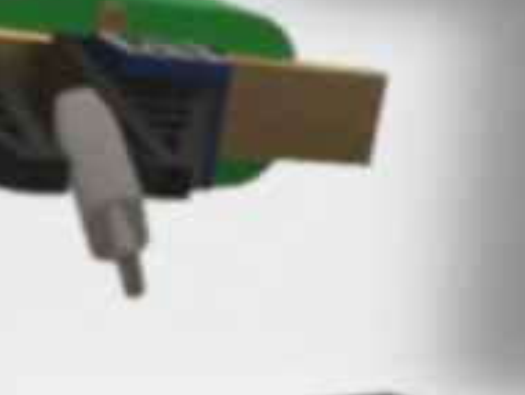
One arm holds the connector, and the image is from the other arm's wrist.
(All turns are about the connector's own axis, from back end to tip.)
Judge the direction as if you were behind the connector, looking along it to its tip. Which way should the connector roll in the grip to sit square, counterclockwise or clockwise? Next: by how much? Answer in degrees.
24° counterclockwise

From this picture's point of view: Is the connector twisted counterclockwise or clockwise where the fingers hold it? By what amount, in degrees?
24° counterclockwise

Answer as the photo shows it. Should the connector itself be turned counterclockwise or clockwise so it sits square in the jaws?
clockwise
